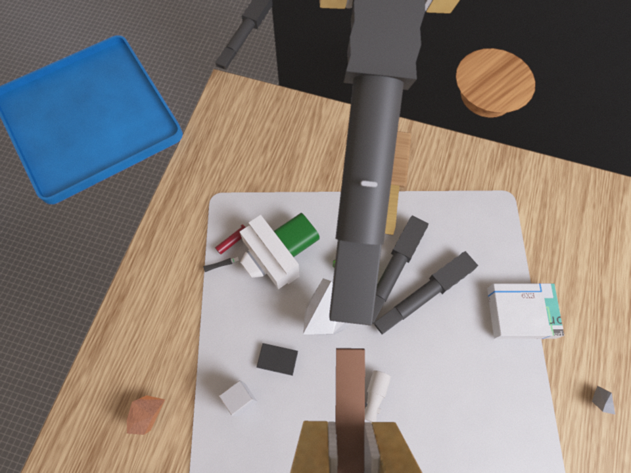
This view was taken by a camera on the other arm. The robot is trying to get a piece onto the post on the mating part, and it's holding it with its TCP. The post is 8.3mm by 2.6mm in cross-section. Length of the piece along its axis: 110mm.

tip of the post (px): [350, 348]
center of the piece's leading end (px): [349, 320]
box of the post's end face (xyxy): [335, 347, 365, 350]
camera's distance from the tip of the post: 14.5 cm
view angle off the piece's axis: 76°
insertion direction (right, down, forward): [-0.01, 1.00, -0.02]
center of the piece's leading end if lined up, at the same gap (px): [350, 321]
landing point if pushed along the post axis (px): [349, 347]
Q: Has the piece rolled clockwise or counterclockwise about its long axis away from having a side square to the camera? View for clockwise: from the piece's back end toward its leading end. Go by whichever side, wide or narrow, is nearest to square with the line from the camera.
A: counterclockwise
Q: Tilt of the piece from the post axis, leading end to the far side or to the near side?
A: far side
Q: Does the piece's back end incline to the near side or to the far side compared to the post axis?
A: near side
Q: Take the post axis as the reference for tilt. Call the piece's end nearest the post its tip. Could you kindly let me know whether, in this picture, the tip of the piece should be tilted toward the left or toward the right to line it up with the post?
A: The tip should be tilted toward the right.
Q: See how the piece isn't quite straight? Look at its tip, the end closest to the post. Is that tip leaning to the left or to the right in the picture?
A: Left
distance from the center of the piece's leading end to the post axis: 1.6 mm
